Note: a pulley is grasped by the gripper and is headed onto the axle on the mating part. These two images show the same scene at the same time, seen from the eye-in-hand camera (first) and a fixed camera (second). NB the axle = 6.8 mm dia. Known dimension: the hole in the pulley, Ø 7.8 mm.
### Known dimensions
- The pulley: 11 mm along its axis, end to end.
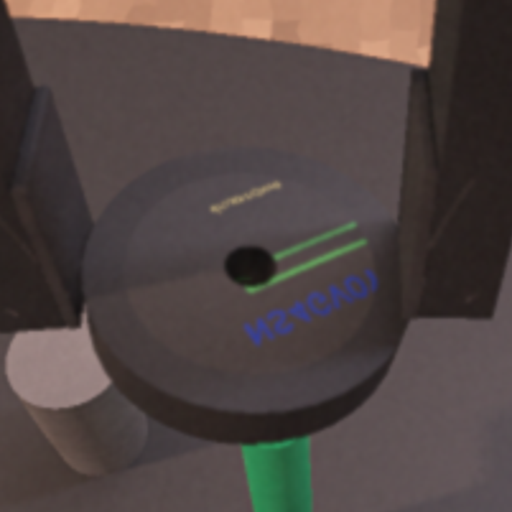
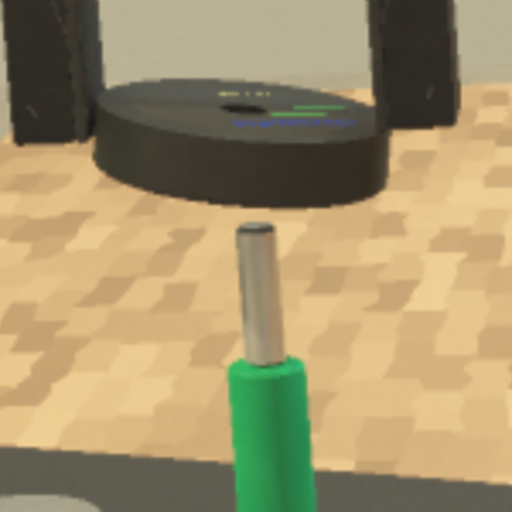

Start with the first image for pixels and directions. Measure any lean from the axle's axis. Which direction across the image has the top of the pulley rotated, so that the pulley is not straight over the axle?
Right

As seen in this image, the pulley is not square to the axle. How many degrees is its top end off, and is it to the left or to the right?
8.5 degrees, to the right

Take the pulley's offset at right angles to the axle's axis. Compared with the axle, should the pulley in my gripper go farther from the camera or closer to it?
It should go closer to the camera.

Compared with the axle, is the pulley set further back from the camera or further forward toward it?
Further back

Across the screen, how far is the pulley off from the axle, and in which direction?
2 mm to the left

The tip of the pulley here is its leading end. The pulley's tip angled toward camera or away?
away

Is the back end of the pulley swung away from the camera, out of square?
No

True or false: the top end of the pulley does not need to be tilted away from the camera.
False
